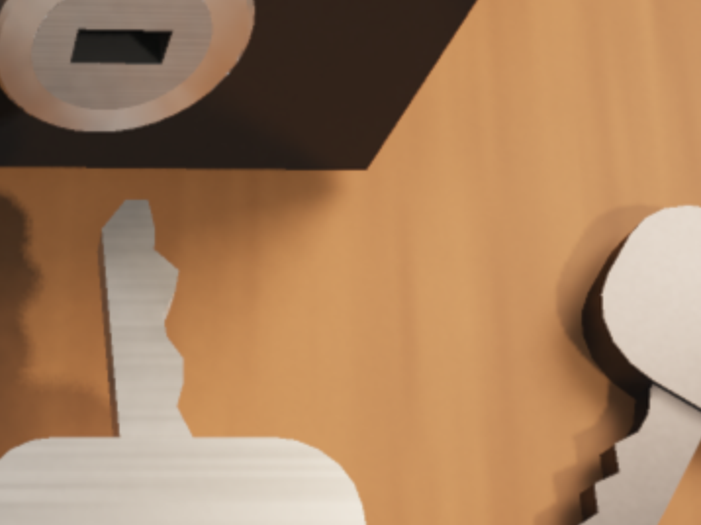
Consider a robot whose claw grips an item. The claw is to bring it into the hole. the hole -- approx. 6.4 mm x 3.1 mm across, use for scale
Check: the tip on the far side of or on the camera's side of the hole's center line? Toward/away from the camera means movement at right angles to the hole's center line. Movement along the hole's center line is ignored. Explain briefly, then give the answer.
Tip at (133, 212), hole at (120, 46)
Gap along the axis ≈ 0.3 mm
Pushed straight in, it lands at (133, 208)
Its miss has a component of 160.6 px away from the camera
Scale that way ≈ 8.82 px/mm
Offset = 160.6 / 8.82 = 18.2 mm
Answer: far side
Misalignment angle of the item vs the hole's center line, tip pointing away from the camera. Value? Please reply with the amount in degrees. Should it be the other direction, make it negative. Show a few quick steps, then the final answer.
Tip at (133, 212)
20 mm back along its center line: (155, 418)
If it were straight, that would be at (156, 432)
The difference has a component of 12.9 px towards the camera
At about 5.56 px/mm, that's 12.9 / 5.56 = 2.3 mm
Its rear end leans asin(2.3 / 20) = 7° that way, so its tip points away from the camera
Answer: 7
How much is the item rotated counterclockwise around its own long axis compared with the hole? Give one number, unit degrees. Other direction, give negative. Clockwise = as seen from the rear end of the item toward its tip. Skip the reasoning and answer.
3
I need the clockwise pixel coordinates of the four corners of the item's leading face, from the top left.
(125, 200), (147, 200), (141, 223), (120, 223)
